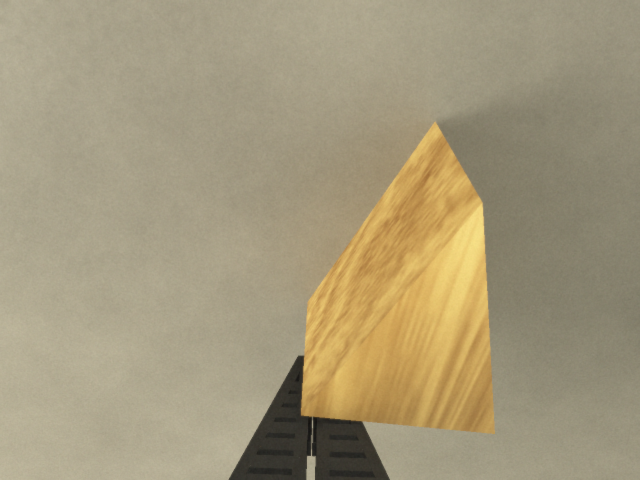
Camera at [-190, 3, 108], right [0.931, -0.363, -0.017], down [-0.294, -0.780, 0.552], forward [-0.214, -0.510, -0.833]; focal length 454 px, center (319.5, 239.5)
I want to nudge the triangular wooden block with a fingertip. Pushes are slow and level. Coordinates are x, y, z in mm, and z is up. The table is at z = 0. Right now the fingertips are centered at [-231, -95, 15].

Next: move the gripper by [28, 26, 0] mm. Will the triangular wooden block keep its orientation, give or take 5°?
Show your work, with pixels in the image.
The push goes from [314, 363] to [377, 272].
In the image, it goes mostly up.
The center of mass is at [407, 304]. Projected to the push's height, it's at [404, 291].
The push's line passes left of the center of mass.
Pushing up, left of the center of mass, turns it clockwise.
Answer: No.
